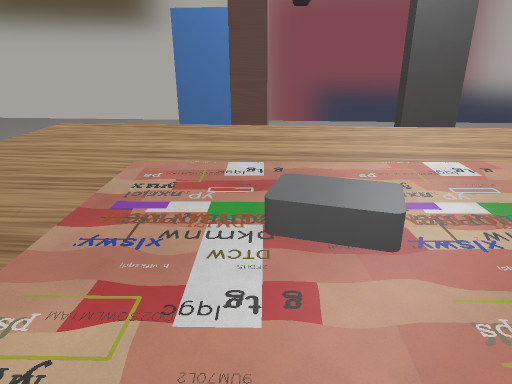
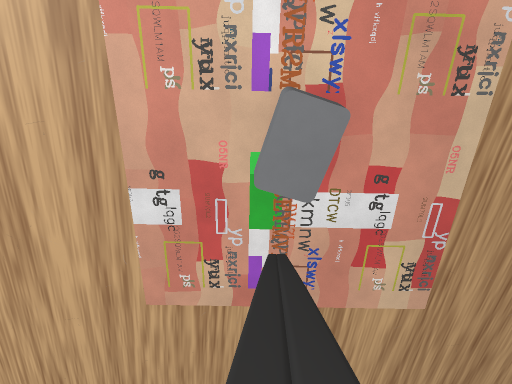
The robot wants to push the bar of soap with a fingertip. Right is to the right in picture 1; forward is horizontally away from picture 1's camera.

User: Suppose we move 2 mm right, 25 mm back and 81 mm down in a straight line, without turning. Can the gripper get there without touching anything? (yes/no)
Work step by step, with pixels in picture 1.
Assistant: Path of the gripper's tip: (301, 5) to (304, 158)
Height above the table: 124 mm to 43 mm
Nothing is in the way.
Answer: yes
